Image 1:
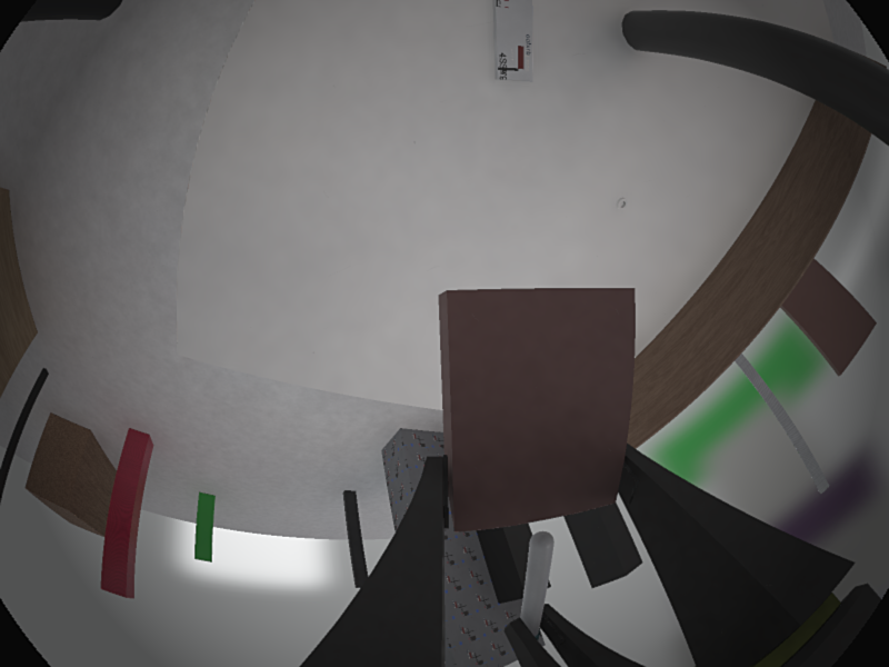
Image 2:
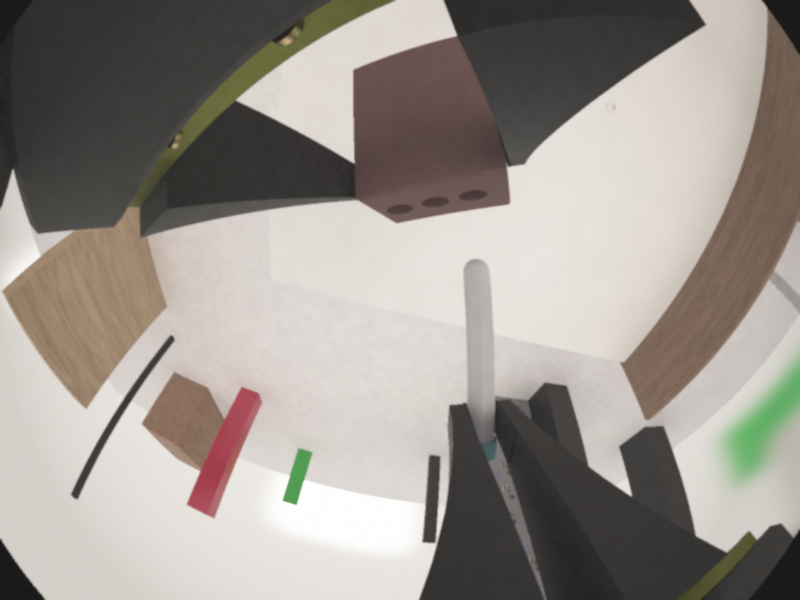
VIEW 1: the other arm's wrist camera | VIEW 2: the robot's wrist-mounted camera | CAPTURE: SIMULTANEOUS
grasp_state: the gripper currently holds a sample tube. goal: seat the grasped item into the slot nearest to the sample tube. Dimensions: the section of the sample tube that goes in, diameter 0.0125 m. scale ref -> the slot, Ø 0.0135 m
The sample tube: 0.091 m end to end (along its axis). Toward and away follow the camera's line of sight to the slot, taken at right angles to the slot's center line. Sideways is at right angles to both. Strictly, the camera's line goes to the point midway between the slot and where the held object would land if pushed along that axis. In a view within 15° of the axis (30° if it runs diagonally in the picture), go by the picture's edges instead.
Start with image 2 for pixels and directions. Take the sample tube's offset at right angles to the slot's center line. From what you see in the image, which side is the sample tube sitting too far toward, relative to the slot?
The left
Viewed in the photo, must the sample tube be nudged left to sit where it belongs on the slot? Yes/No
No
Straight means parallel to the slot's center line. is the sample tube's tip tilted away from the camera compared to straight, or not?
yes
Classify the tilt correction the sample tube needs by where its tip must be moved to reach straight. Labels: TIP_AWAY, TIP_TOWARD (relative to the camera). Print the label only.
TIP_TOWARD
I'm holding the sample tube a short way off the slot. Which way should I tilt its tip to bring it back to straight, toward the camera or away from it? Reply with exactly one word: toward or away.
toward
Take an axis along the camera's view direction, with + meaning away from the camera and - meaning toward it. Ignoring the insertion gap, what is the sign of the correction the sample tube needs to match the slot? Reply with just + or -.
-
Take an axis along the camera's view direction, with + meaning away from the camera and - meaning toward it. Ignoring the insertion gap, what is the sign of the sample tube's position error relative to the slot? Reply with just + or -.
+
